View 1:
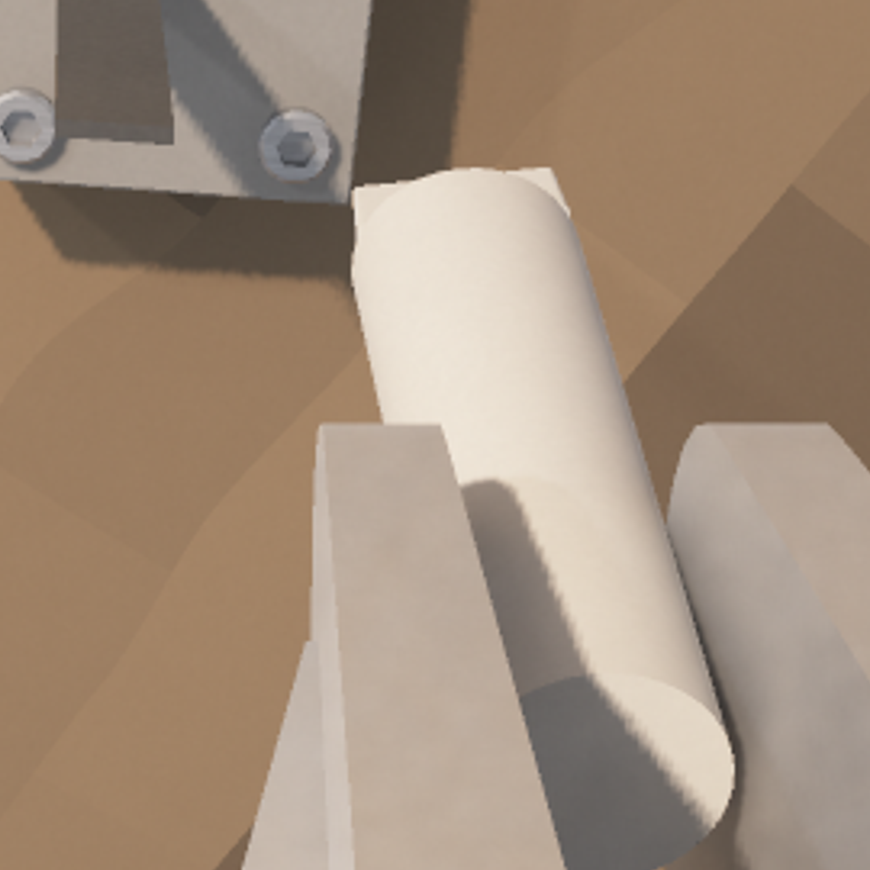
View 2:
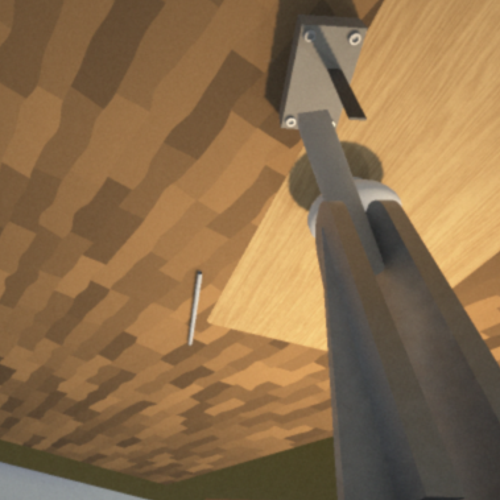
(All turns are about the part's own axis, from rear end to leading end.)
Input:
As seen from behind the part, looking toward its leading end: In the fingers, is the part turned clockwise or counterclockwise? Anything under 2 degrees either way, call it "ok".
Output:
counterclockwise

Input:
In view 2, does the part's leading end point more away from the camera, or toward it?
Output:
away

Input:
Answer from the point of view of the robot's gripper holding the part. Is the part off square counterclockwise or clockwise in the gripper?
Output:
counterclockwise

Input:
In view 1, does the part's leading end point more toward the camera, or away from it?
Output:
away

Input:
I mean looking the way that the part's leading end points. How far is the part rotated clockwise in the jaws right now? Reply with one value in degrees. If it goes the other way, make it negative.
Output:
-6

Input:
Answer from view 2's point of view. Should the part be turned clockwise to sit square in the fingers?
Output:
yes
